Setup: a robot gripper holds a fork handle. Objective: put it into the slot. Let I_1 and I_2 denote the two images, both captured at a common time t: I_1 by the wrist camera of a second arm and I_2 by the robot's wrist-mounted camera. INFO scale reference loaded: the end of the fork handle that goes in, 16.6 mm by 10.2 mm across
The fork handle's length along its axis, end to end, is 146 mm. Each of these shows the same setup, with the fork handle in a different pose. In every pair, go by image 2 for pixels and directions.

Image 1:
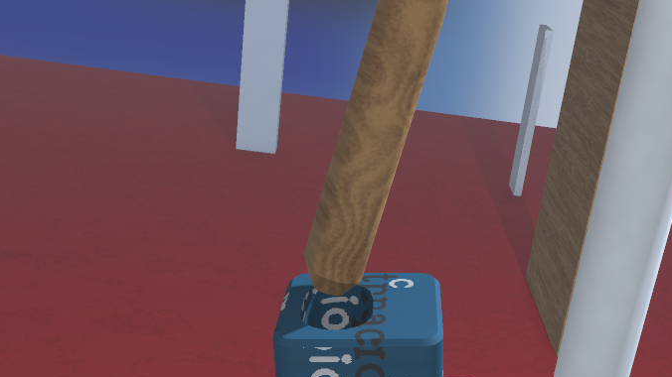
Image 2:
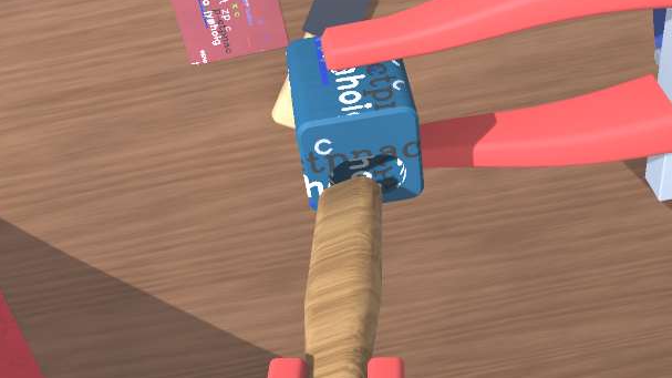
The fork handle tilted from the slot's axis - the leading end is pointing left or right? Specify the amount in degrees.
Right, 5.7 degrees
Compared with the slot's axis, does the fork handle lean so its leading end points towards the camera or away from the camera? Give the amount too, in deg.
Away, 17.9 degrees
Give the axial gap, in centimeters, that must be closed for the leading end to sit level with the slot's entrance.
0.20 cm

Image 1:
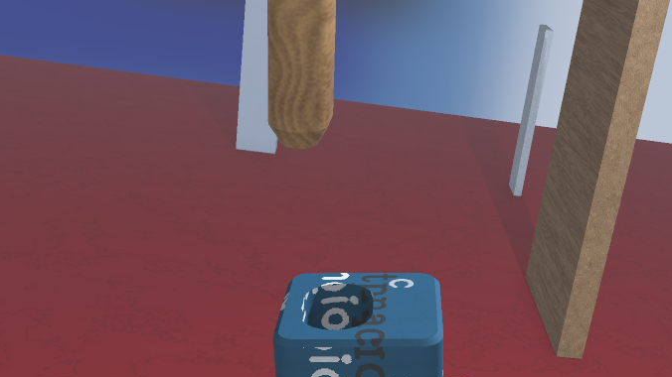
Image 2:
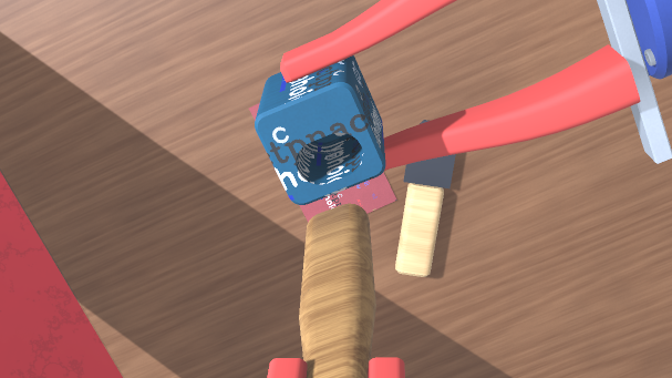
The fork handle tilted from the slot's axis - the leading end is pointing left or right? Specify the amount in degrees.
Left, 0.5 degrees
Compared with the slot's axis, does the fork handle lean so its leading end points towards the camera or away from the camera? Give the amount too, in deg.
Away, 4.4 degrees
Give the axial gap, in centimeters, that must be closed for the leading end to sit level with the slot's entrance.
3.29 cm
